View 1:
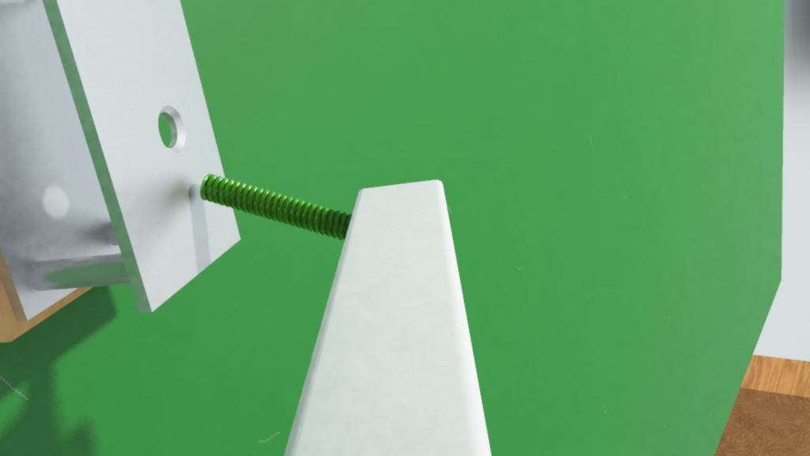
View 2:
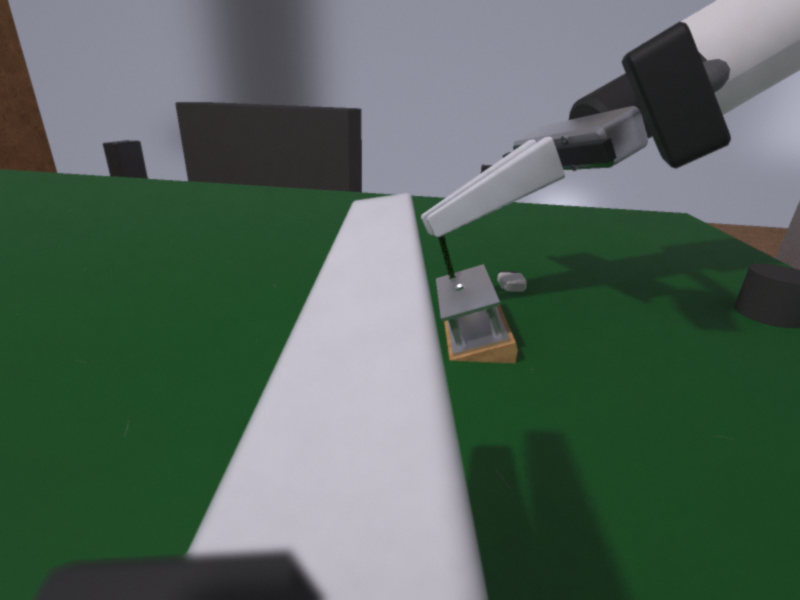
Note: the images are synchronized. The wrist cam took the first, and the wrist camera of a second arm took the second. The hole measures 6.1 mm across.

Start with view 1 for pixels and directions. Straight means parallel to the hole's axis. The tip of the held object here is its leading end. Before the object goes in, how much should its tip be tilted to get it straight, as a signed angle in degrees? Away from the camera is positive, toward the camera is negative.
+3°
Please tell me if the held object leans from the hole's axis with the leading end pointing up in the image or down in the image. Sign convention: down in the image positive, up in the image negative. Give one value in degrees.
-22
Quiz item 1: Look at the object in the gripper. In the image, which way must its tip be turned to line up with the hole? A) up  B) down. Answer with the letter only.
B
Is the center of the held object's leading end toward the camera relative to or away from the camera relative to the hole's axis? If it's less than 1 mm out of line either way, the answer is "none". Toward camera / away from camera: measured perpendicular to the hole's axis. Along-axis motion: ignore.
away
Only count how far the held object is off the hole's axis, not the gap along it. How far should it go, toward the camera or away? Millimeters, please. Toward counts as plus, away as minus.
+4.2 mm
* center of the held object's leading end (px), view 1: [206, 186]
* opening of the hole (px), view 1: [172, 129]
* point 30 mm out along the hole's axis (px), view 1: [340, 105]
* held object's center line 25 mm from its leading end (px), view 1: [340, 225]
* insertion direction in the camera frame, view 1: [-0.96, 0.09, 0.25]
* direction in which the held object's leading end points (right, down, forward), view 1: [-0.95, -0.27, 0.14]
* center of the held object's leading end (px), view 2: [452, 278]
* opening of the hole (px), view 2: [459, 287]
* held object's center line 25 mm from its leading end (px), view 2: [442, 240]
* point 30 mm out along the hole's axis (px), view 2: [445, 241]
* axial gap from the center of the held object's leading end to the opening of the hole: 2.0 mm
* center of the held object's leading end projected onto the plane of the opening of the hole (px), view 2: [453, 281]
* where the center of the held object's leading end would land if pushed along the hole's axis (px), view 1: [195, 187]
